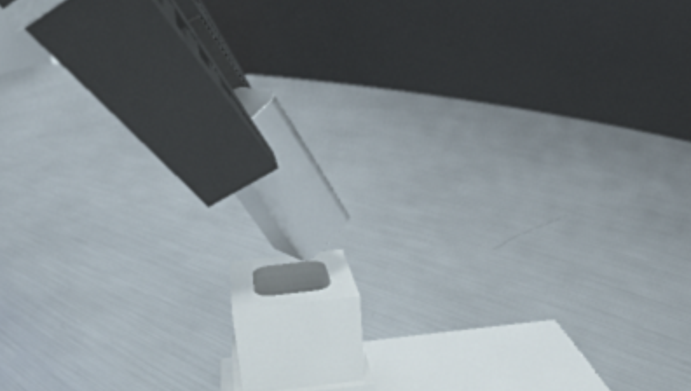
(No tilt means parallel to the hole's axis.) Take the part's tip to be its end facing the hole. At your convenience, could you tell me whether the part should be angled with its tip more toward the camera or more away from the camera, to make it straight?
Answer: Toward

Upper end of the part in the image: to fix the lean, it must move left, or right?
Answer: right

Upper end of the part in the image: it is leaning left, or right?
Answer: left

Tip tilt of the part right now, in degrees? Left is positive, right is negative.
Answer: -23°

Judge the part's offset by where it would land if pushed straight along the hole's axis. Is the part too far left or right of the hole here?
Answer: right

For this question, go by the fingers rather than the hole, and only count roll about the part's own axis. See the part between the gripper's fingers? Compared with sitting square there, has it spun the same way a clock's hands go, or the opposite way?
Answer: It has spun the opposite way to a clock's hands, by 32°.

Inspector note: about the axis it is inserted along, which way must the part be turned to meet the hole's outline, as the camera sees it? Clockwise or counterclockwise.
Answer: clockwise
